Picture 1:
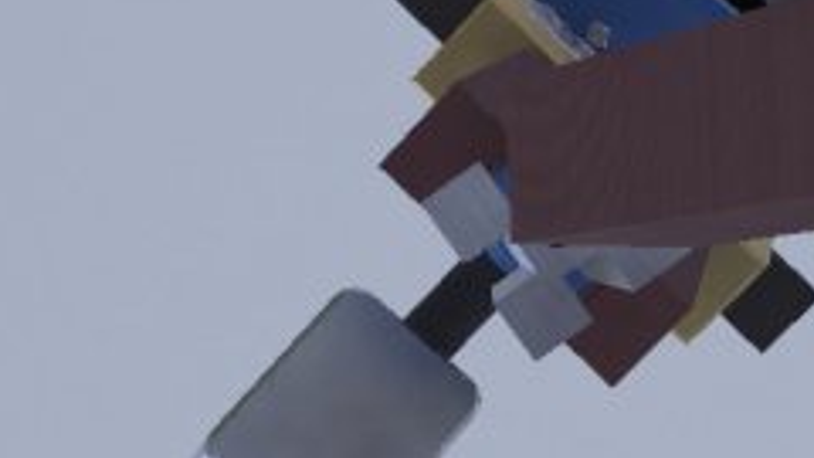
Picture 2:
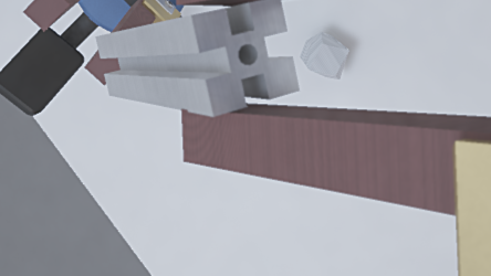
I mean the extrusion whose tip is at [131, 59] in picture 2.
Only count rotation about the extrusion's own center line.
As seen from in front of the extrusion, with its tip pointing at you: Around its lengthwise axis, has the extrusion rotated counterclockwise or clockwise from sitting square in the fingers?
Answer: Clockwise

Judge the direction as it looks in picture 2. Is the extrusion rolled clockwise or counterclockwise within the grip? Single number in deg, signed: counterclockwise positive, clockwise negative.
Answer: 11
